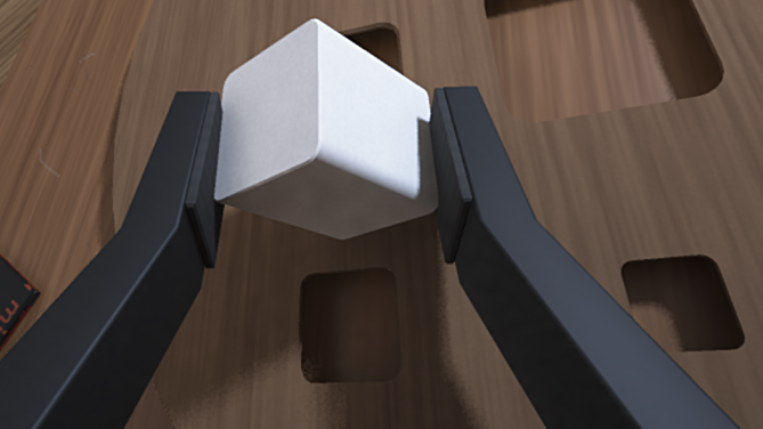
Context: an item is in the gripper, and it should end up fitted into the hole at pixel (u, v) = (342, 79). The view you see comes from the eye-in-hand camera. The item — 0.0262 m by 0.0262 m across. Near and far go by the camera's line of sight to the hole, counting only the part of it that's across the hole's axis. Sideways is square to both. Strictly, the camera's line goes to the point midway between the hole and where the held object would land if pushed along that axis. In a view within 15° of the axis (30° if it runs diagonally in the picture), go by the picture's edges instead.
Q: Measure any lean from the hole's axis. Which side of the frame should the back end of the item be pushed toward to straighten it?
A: Right

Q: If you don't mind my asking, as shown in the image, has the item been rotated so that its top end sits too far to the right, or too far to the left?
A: Its top end sits 21.8° too far to the left.

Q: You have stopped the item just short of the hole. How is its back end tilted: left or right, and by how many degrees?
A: Left, 21.8°

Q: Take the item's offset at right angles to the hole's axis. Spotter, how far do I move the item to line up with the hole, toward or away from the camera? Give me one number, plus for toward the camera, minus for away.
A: -31 mm

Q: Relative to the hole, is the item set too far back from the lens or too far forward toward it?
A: Too far forward toward the lens, 31 mm.
